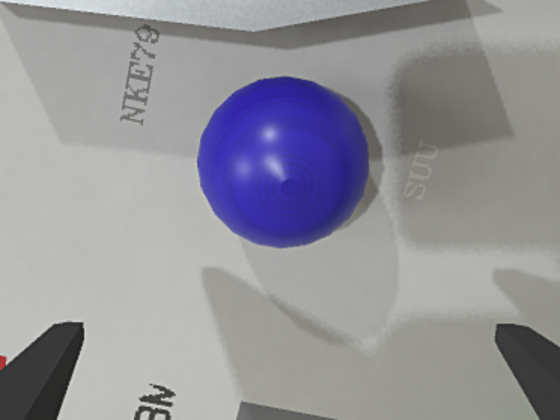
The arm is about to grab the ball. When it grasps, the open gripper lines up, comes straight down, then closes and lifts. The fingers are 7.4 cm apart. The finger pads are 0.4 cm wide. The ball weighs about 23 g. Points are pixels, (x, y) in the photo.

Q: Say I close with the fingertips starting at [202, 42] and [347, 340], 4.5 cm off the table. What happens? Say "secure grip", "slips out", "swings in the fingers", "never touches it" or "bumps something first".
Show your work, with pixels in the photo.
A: Way in: clear.
Between the pads: nothing. They close 0.3 cm short of it.
Answer: never touches it
